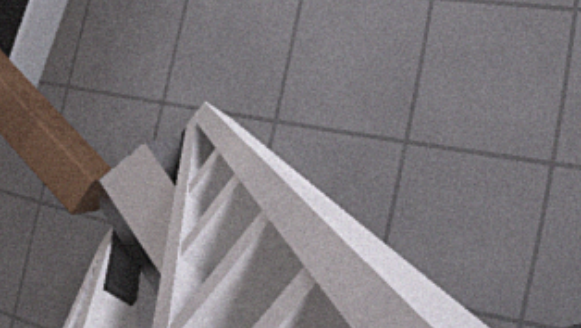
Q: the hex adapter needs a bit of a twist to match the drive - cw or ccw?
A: ccw
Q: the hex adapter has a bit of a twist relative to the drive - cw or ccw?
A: cw
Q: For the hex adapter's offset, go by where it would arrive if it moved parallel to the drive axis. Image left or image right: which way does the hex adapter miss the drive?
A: Image right
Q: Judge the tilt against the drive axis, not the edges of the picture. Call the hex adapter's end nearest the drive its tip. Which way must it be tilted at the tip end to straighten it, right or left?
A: left
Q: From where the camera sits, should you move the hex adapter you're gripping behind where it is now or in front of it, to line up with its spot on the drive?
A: Behind
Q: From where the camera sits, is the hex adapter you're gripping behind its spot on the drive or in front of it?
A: In front
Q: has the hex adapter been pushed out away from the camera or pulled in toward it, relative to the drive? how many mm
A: pulled in toward the camera, 1.9 mm
